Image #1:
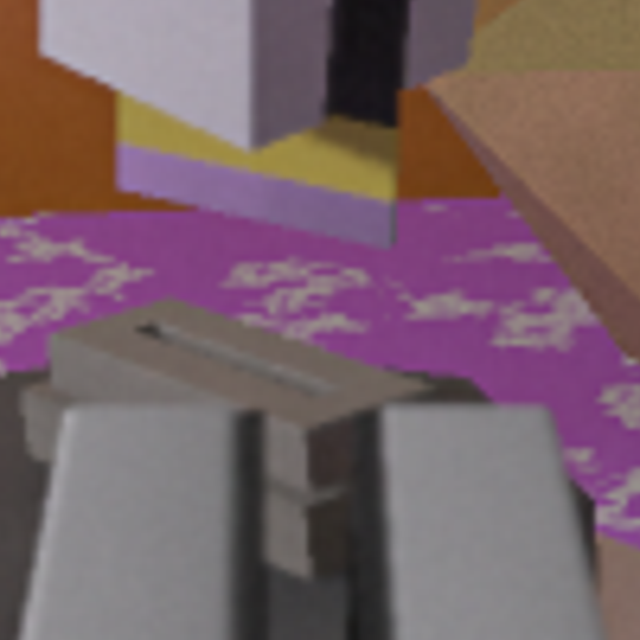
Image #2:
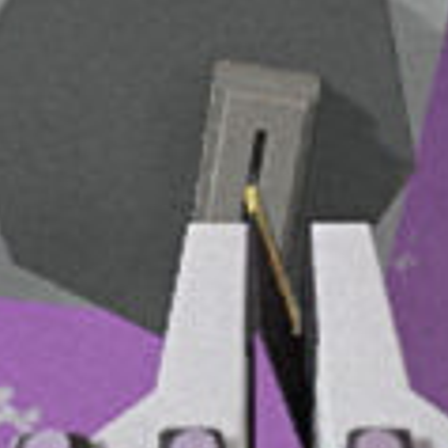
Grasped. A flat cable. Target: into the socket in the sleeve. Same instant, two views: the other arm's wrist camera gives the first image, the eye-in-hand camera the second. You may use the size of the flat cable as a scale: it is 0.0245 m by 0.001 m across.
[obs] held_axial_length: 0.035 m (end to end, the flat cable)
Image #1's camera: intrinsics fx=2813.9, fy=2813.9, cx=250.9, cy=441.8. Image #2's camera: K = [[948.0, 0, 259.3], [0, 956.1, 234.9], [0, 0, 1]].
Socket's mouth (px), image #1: [233, 357]
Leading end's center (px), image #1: [254, 216]
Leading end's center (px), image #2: [271, 237]
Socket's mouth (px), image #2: [250, 203]
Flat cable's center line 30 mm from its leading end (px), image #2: [281, 369]
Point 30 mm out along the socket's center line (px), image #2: [257, 290]
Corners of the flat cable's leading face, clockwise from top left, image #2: [246, 174], [252, 172], [294, 295], [288, 297]
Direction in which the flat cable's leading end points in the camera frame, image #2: [-0.04, -0.57, 0.82]
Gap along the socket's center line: 11.3 mm
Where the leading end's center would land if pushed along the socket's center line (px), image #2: [267, 208]
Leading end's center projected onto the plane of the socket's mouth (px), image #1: [266, 349]

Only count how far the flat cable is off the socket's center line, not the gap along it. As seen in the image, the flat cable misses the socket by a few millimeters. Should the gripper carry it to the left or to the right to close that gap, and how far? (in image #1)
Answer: To the left, 2.8 mm

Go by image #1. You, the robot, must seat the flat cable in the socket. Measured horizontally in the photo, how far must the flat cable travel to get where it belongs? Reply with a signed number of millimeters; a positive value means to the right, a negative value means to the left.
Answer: -2.8 mm

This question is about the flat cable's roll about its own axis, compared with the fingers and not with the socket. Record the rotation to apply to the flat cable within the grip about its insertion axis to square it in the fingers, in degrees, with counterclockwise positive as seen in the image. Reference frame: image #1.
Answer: -16°

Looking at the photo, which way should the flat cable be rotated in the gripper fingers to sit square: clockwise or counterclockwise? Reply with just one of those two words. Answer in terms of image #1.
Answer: clockwise

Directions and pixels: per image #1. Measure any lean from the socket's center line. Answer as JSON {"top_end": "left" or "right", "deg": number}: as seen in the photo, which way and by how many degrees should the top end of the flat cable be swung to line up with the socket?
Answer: {"top_end": "left", "deg": 6}

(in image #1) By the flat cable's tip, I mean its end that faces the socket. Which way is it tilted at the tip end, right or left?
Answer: left

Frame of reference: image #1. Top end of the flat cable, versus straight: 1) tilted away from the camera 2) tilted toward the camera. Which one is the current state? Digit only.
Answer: 2

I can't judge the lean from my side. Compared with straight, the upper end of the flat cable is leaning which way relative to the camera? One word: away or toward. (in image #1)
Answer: toward

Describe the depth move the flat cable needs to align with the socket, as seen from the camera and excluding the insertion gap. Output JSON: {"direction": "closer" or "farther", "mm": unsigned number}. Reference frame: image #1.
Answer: {"direction": "closer", "mm": 1.4}

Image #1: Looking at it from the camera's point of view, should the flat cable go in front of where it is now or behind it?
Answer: front

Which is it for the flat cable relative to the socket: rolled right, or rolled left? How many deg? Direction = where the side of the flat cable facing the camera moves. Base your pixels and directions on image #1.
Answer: Right, 26°

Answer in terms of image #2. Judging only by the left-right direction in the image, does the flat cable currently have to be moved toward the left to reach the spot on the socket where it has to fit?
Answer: Yes

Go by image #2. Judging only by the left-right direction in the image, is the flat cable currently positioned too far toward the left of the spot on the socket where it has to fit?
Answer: No
